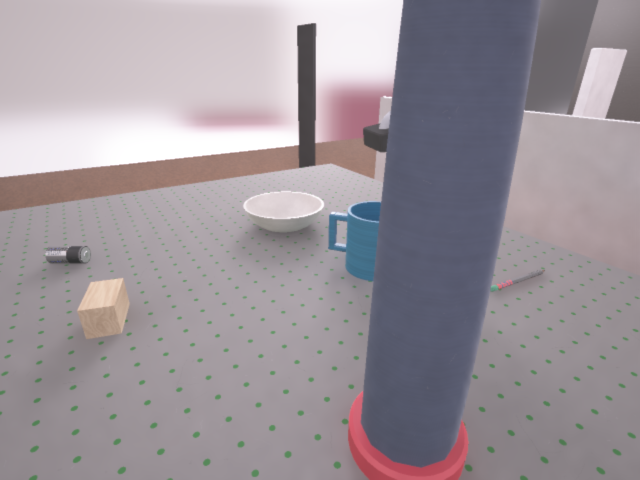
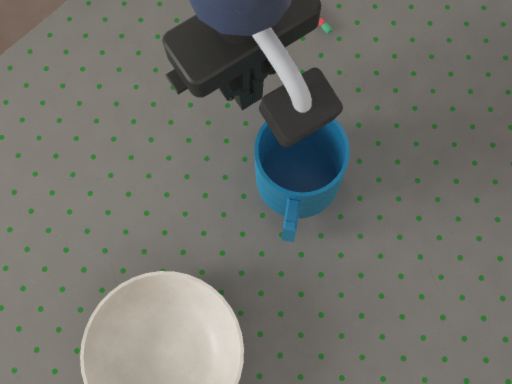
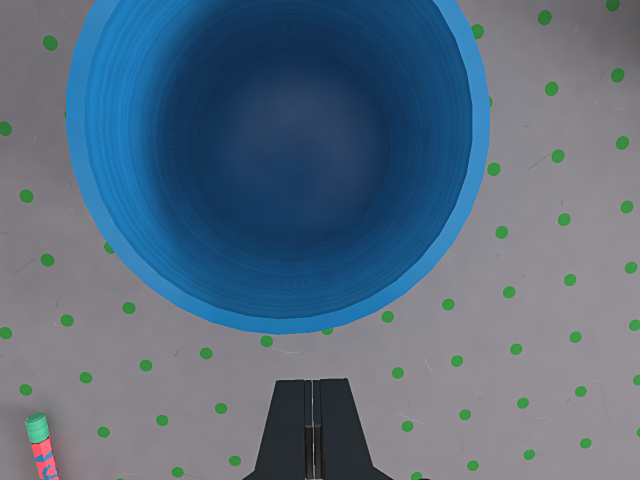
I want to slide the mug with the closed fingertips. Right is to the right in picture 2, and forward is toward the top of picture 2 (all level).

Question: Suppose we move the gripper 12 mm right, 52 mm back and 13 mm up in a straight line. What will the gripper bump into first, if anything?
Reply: The mug
